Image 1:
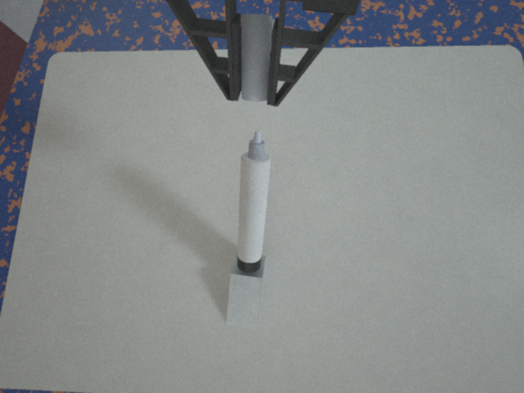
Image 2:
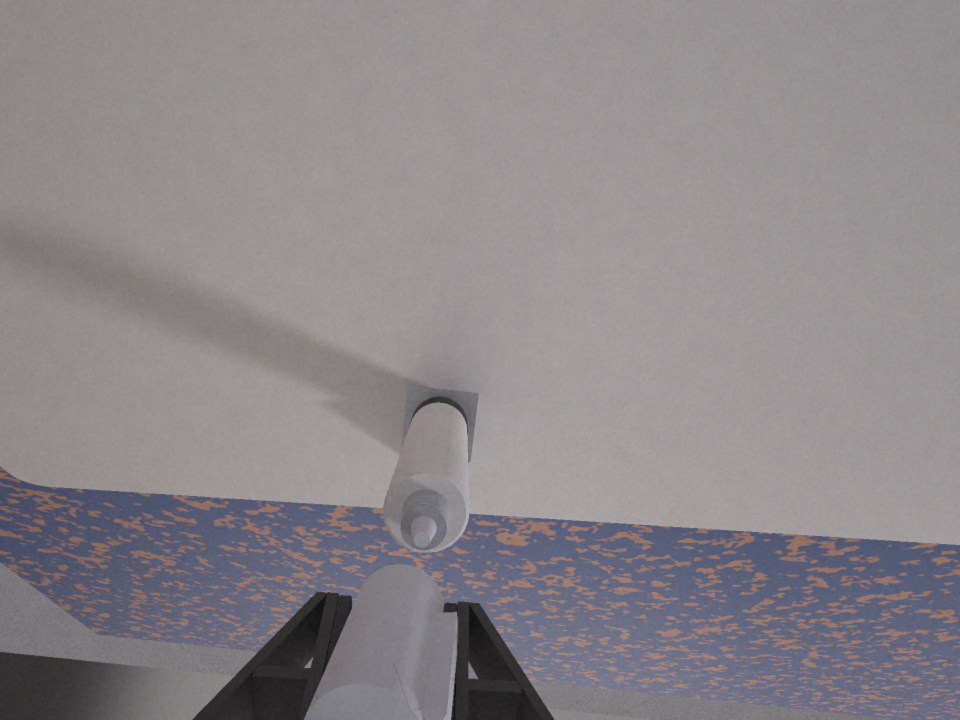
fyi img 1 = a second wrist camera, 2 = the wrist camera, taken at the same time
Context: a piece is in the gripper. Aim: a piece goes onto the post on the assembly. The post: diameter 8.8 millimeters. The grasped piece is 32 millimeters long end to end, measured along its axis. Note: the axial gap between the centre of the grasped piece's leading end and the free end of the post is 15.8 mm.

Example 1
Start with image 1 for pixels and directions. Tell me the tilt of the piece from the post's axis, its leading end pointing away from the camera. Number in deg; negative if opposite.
-2
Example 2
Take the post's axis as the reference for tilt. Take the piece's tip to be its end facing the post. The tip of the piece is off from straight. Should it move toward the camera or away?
away
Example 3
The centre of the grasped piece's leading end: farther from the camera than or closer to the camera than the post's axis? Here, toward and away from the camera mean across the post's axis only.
Closer
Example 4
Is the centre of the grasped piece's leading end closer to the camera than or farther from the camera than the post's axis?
Closer
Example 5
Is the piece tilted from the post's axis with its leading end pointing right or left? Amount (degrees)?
Right, 2 deg
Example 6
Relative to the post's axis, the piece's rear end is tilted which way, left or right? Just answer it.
Left
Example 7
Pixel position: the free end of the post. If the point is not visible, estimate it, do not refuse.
(257, 131)
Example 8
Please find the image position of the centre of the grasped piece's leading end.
(254, 99)
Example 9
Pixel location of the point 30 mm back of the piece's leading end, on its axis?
(256, 21)
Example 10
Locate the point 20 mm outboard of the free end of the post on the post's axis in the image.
(260, 88)
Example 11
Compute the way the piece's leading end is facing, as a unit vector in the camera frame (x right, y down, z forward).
[-0.04, 0.87, 0.48]
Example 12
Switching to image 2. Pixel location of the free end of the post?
(421, 539)
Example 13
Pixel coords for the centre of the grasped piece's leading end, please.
(400, 605)
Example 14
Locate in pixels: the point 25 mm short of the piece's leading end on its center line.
(372, 704)
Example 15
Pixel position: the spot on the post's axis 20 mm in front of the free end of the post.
(413, 593)
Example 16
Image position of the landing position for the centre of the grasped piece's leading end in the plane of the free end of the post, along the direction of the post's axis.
(408, 561)
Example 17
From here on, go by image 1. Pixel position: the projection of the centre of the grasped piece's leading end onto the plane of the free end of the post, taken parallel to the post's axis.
(253, 133)
